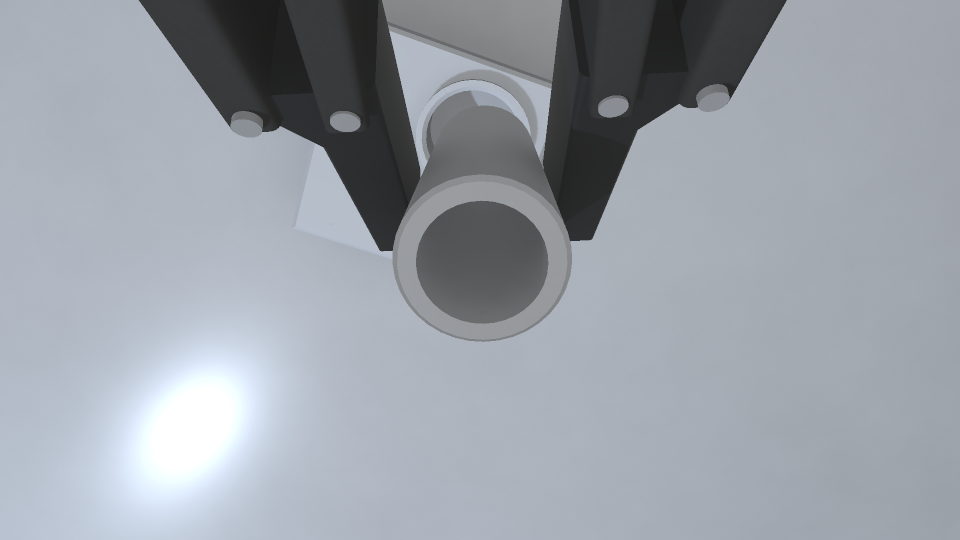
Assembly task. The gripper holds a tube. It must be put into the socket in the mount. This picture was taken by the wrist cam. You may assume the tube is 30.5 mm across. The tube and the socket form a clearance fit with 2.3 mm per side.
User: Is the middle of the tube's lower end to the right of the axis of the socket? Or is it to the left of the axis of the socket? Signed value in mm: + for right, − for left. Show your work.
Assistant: Leading end at (484,156), socket at (473,139)
Gap along the axis ≈ 38.2 mm
Pushed straight in, it lands at (483,135)
Its miss has a component of 10.7 px right
Scale that way ≈ 2.71 px/mm
Offset = 10.7 / 2.71 = 3.9 mm
Answer: 3.9
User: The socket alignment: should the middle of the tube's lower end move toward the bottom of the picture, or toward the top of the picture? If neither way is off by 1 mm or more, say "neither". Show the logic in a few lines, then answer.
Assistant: Leading end at (484,156), socket at (473,139)
Gap along the axis ≈ 38.2 mm
Pushed straight in, it lands at (483,135)
Its miss has a component of 4.6 px toward the top of the picture
Scale that way ≈ 2.73 px/mm
Offset = 4.6 / 2.73 = 1.7 mm
Answer: down
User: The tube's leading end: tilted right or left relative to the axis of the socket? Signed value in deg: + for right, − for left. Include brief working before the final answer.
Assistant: Leading end at (484,156)
50 mm back along its center line: (483,200)
If it were straight, that would be at (486,199)
The difference has a component of 2.4 px left
At about 4.33 px/mm, that's 2.4 / 4.33 = 0.6 mm
Its rear end leans asin(0.6 / 50) = 1° that way, so its leading end points right
Answer: 1
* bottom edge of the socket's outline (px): (473,186)
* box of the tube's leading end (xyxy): [435, 105, 533, 203]
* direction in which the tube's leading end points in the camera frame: [0.01, -0.37, 0.93]
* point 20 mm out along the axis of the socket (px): (472,150)
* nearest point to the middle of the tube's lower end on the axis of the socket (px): (471,161)
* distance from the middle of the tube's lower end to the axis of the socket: 4.3 mm
